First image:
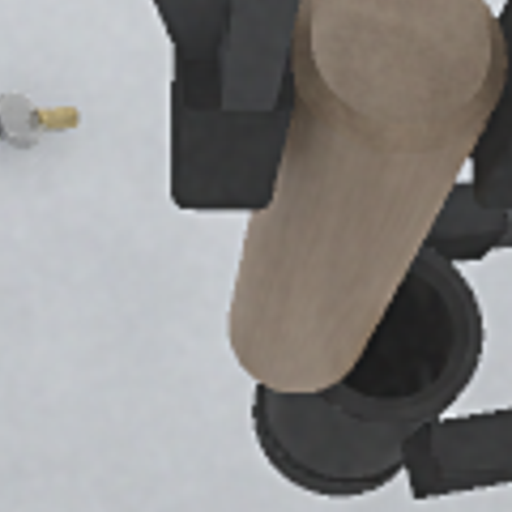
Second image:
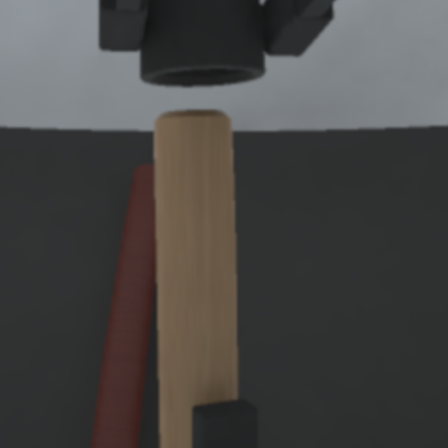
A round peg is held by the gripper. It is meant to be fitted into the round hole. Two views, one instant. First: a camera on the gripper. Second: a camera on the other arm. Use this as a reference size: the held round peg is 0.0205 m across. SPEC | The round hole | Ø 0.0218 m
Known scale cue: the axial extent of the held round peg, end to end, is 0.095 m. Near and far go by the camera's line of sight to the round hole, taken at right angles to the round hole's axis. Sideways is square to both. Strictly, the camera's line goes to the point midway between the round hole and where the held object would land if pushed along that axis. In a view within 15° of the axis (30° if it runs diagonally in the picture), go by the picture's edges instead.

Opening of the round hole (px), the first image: (388, 328)
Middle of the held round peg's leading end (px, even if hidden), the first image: (295, 330)
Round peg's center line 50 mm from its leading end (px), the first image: (338, 215)
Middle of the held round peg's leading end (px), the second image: (192, 112)
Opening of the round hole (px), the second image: (203, 78)
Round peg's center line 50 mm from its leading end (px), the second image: (197, 301)
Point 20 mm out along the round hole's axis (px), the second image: (206, 160)
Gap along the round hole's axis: 6.7 mm
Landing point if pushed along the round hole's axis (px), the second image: (191, 87)
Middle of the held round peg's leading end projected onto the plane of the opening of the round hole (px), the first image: (290, 342)
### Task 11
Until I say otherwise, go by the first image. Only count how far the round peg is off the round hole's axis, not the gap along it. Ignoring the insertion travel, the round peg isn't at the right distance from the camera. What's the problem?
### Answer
It's too close to the camera.
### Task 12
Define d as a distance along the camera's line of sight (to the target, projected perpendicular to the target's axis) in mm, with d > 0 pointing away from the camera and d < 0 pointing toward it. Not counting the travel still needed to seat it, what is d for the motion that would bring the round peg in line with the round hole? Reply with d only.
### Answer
8.8
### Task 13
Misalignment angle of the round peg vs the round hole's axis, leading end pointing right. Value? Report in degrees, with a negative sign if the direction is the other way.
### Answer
0
